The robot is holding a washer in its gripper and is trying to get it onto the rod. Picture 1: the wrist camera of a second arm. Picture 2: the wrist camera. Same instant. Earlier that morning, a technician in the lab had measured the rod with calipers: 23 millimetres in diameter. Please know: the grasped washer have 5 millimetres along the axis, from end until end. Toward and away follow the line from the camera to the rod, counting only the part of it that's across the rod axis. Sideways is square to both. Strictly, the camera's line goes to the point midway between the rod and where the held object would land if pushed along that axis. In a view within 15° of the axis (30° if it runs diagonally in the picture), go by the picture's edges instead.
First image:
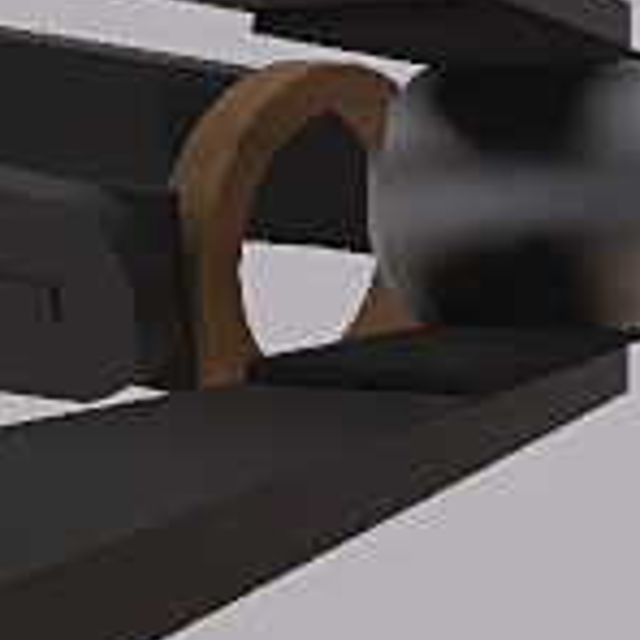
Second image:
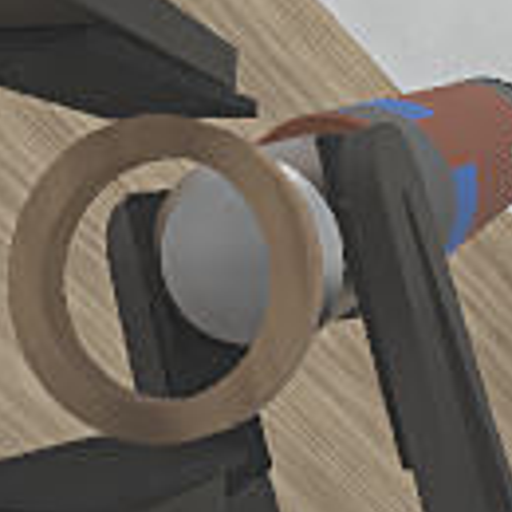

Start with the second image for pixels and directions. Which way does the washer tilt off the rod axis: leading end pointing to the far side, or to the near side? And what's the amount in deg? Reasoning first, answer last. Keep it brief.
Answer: Leading end at [172, 279]
10 mm back along its center line: [131, 277]
If it were straight, that would be at [127, 299]
The difference has a component of 11.4 px to the near side
At about 8.91 px/mm, that's 11.4 / 8.91 = 1.3 mm
Its tail end leans asin(1.3 / 10) = 7° that way, so its leading end points to the far side
Answer: far side, 7°
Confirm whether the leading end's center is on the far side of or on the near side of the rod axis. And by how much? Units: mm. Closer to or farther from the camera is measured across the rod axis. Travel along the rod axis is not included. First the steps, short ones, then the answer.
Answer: The second image: leading end at [172, 279], rod at [238, 260]
The first image: leading end at [341, 245], rod at [415, 195]
Let g be the gap along the axis, d the offset away from the second image's camera, and s the offset downward in the second image
s ≈ -1.2 mm
In the second image it looks 7.1 mm out along the axis: 0.43 g + 0.9 d + 0.01 s = 7.1
In the first image it looks 6.5 mm out along the axis: 0.91 g + 0.06 d + 0.41 s = 6.5
Solving: g = 7.4 mm, d = 4.4 mm
Answer: far side, 4.4 mm
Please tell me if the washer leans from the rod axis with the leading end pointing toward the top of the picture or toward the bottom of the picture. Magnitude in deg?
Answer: down, 10°
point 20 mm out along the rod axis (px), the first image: [214, 195]
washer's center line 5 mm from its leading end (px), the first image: [297, 238]
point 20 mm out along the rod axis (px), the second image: [156, 299]
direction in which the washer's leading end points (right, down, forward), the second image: [0.31, 0.04, 0.95]
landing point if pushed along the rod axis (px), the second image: [201, 265]
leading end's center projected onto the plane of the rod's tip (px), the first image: [417, 245]
